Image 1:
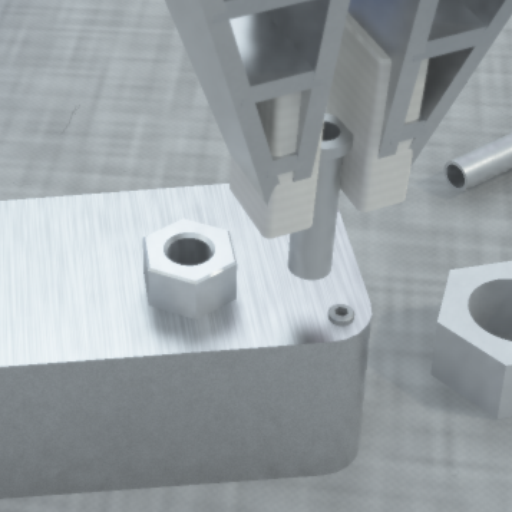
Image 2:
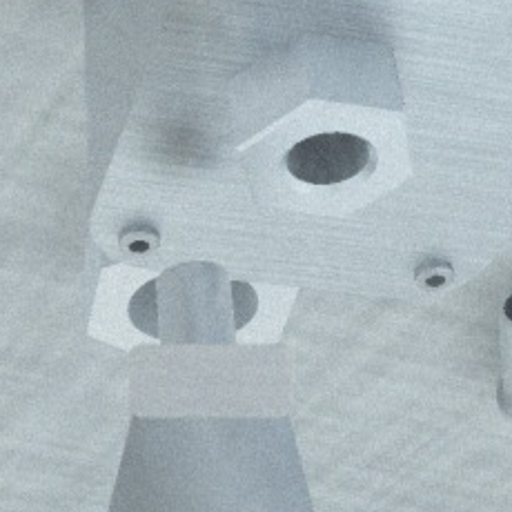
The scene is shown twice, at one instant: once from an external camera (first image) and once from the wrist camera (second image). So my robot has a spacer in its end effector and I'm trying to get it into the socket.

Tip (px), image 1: (309, 266)
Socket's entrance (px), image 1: (189, 248)
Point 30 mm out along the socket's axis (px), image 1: (188, 101)
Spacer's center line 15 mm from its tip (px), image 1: (316, 192)
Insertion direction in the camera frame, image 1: [0.07, 0.82, 0.57]
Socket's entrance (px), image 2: (328, 164)
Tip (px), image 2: (193, 281)
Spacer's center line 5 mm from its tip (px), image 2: (196, 326)
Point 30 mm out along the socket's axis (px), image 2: (378, 472)
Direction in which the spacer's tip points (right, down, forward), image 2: [-0.08, -0.80, 0.59]
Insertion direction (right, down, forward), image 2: [-0.08, -0.78, 0.62]
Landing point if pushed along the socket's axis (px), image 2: (192, 279)
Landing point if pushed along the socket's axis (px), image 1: (309, 267)

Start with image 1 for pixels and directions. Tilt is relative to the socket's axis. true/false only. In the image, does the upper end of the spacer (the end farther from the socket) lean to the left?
false

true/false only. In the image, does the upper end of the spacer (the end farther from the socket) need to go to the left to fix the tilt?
true

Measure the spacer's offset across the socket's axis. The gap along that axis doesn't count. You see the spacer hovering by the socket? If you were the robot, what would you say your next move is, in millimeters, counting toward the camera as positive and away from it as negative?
-3.5 mm

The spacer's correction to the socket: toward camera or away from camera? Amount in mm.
Away from camera, 3.5 mm.

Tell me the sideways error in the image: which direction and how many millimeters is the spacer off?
Right, 19.6 mm

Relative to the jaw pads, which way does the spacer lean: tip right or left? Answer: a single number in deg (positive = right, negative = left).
-2

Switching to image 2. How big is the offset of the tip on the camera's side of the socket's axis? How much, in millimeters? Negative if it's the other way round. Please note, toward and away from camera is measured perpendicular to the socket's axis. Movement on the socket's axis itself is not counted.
-14.7

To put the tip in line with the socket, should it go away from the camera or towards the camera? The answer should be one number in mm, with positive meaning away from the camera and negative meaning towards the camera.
-14.7
